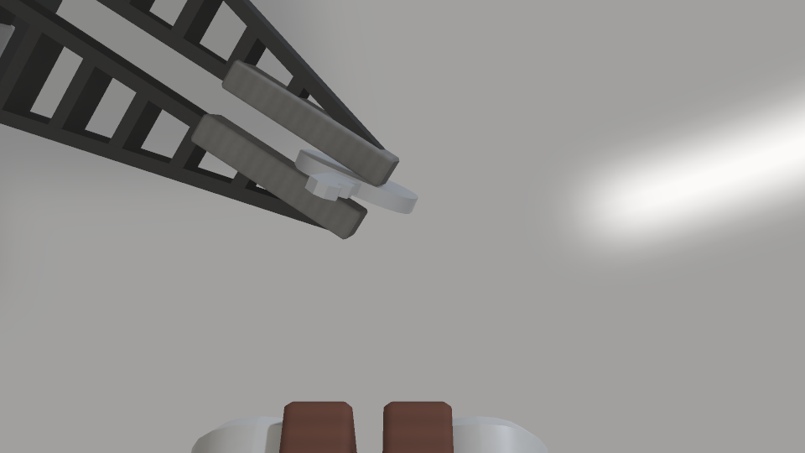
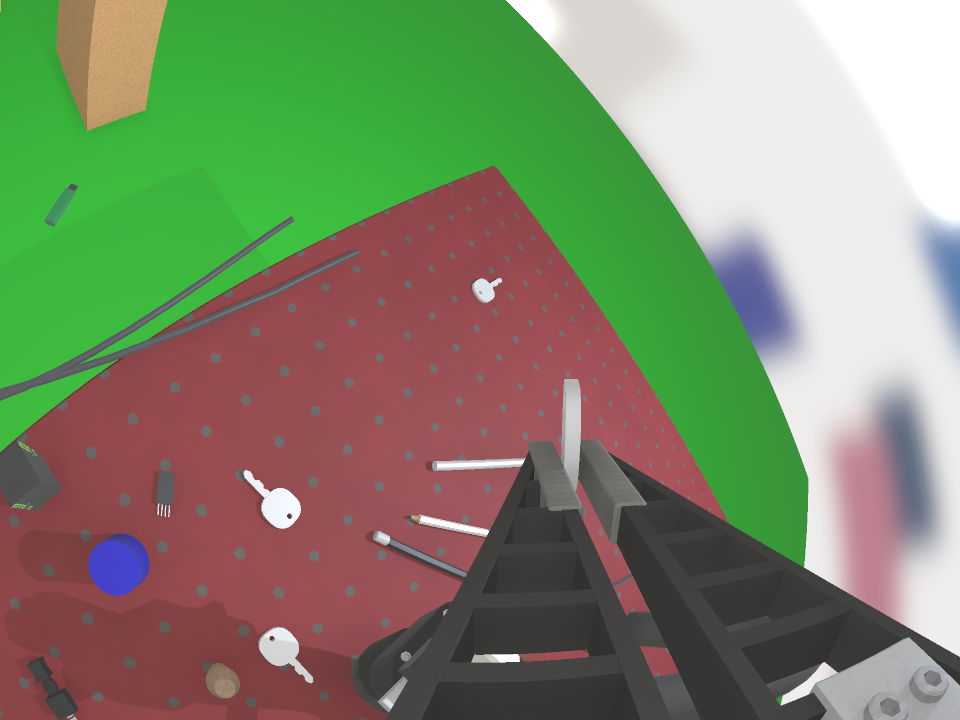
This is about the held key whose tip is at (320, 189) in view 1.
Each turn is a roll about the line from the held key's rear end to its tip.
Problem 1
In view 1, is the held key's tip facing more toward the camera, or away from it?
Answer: toward
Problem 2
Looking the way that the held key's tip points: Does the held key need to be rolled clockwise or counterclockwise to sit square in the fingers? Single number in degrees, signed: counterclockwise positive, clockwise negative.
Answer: 9
